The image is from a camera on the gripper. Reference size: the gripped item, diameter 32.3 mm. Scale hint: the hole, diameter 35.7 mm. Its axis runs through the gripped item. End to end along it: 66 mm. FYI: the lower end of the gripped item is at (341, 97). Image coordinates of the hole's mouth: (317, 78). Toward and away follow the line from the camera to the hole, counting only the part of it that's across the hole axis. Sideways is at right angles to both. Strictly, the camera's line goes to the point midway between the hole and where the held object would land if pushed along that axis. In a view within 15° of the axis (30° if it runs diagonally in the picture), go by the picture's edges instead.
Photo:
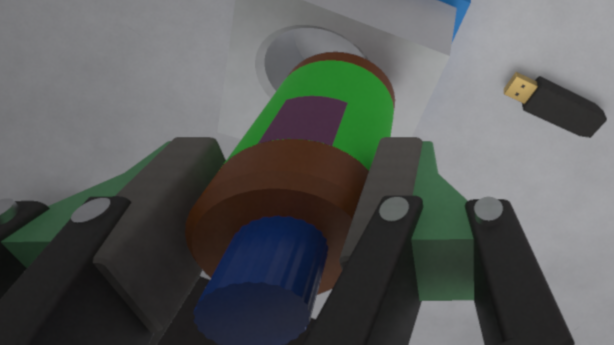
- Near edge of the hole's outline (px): (339, 39)
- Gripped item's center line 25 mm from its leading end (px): (321, 148)
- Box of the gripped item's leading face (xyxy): [292, 55, 389, 134]
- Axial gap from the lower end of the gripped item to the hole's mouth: 12 mm
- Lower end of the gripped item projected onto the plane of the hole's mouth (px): (353, 74)
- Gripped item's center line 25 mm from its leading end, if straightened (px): (310, 156)
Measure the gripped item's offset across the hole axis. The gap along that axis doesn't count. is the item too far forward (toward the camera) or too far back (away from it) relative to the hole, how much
too far forward, 8 mm
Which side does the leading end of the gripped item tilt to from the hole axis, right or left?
Left
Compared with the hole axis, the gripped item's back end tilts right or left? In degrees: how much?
Right, 3°
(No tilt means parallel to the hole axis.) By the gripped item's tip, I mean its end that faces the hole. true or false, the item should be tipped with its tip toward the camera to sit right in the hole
true
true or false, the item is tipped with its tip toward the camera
false
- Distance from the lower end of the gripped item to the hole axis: 13 mm
